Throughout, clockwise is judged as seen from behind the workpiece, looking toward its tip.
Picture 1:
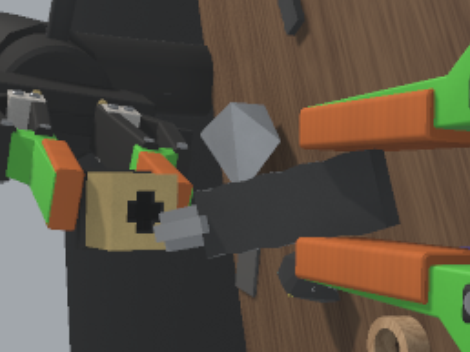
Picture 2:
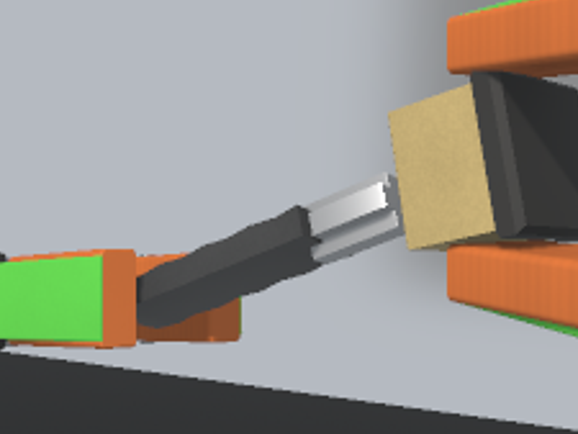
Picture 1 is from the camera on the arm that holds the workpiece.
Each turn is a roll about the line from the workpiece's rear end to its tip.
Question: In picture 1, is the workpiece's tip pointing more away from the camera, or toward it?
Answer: away

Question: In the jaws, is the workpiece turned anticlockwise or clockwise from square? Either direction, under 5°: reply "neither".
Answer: anticlockwise
